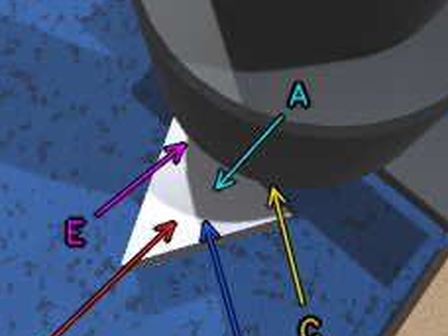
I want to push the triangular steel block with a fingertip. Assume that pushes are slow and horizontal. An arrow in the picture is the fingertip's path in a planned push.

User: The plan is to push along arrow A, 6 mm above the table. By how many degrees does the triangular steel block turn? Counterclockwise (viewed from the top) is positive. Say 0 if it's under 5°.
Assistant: 0
